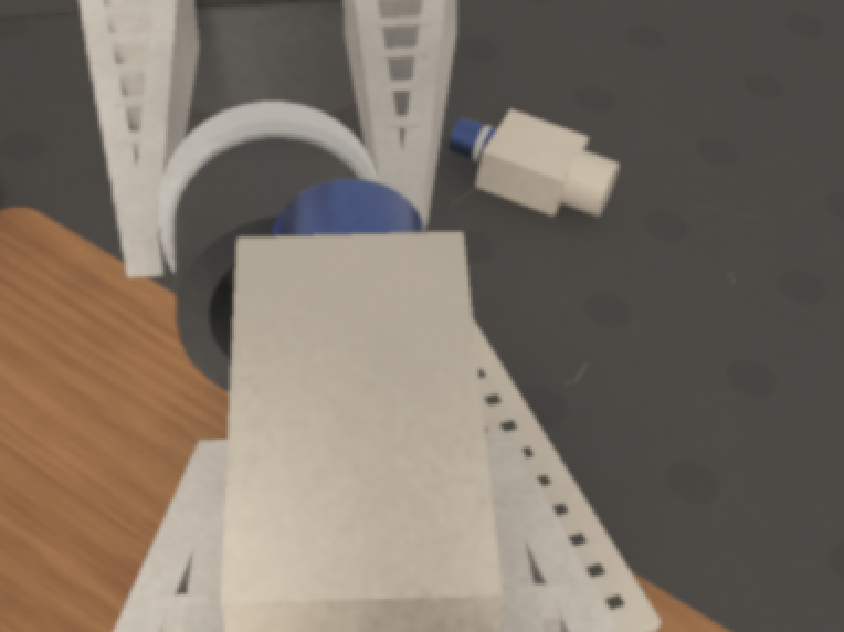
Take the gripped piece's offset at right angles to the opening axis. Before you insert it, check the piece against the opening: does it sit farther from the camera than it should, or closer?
Closer
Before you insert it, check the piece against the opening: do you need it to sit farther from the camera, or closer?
Farther
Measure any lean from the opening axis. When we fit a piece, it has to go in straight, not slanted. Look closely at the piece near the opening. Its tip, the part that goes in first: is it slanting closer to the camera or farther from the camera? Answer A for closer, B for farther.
A
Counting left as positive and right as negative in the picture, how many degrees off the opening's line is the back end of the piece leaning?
7.5°
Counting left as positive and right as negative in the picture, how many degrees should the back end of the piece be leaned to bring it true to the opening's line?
-7.5°
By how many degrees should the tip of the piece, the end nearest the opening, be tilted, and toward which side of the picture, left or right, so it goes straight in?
7.5° to the left
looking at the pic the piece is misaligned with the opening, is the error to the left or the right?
to the right
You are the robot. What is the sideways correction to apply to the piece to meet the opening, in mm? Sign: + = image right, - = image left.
-7.7 mm
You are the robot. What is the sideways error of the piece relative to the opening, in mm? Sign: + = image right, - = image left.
+7.7 mm
